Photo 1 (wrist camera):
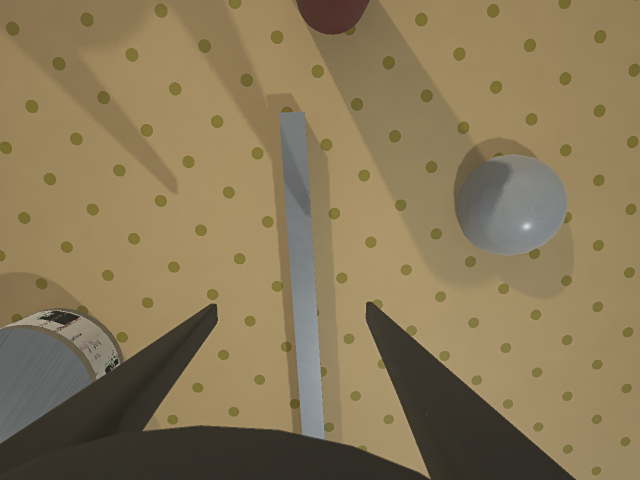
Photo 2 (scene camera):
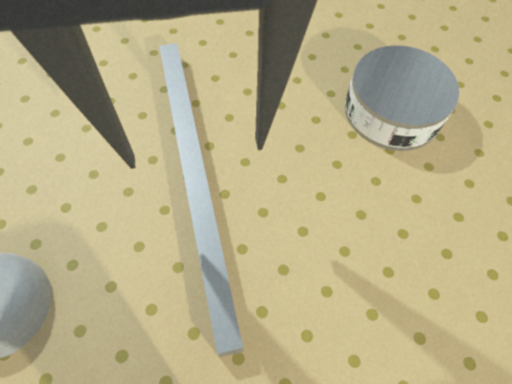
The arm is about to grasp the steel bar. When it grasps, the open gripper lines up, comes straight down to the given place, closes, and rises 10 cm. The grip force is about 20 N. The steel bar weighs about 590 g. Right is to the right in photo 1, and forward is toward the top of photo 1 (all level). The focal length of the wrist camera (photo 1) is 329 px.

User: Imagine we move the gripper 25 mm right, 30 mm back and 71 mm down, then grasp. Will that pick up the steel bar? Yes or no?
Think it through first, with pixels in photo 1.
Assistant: Open fingertips: (281, 314) and (382, 313)
Their height above the table: 3 mm
Way in: clear.
The fingers overlap it by 14 mm from their tips.
Width at the pads: 16 mm
Once gripped, the pads press on it head-on.
Weight: about 590 g
Center of mass: (305, 312), 3 mm horizontally from the middle of where it's gripped
The pads can hold that.
Answer: Yes
